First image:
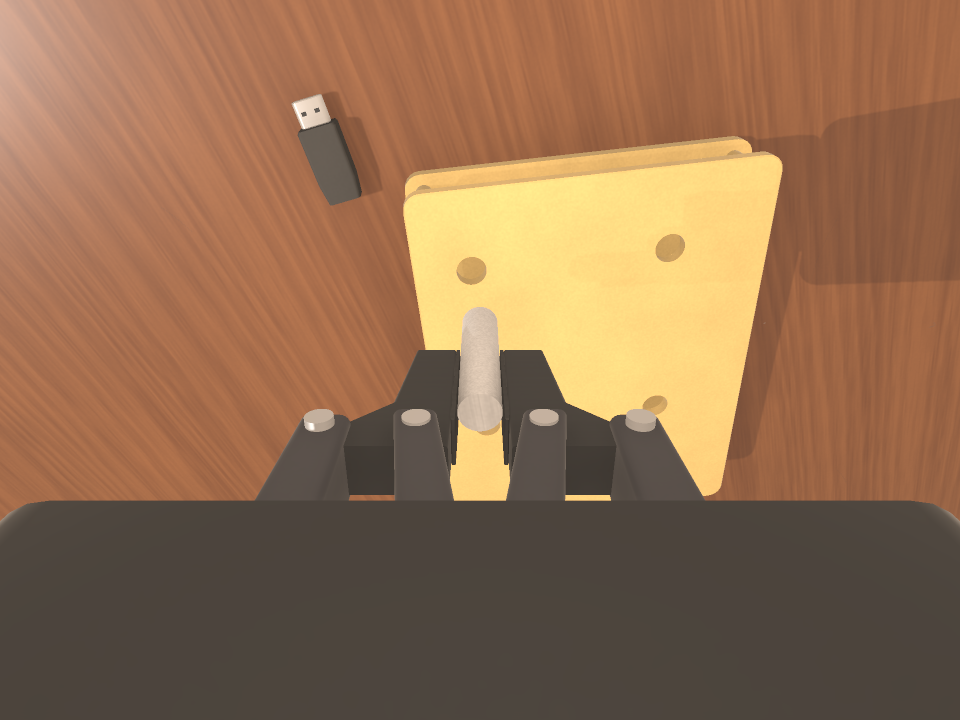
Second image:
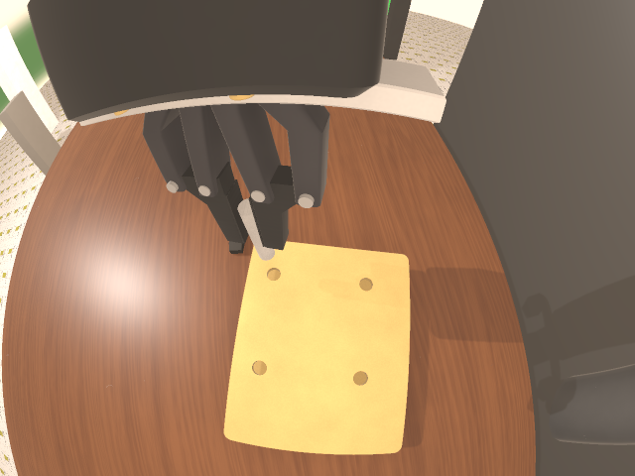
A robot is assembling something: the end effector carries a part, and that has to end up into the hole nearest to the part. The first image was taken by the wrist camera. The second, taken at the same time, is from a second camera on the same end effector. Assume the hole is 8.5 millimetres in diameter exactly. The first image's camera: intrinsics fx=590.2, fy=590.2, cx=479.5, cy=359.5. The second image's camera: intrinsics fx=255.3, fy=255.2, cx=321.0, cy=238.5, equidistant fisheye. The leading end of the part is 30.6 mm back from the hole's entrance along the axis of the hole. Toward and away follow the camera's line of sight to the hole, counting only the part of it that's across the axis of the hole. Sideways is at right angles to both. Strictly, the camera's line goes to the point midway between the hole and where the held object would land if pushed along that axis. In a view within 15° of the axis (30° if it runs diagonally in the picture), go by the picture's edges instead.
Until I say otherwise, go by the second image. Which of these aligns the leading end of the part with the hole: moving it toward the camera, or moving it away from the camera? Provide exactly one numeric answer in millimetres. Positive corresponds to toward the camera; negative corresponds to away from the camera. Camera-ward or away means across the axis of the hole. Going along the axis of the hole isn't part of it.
1
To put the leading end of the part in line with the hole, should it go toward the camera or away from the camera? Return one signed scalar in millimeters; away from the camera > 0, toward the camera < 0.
-1
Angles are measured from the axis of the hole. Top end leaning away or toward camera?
away
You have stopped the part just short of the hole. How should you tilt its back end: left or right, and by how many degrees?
Right, 2°
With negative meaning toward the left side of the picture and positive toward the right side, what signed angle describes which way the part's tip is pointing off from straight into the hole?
+2°
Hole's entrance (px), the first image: (471, 271)
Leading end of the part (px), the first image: (480, 322)
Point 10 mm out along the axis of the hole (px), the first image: (474, 286)
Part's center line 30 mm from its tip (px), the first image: (480, 391)
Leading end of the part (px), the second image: (266, 253)
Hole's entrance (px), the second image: (273, 274)
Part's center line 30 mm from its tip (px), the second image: (252, 217)
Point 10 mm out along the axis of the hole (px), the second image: (271, 268)
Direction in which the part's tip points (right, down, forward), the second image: [0.01, 0.52, 0.86]
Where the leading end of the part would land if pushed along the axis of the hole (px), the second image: (273, 273)
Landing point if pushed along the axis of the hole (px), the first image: (471, 269)
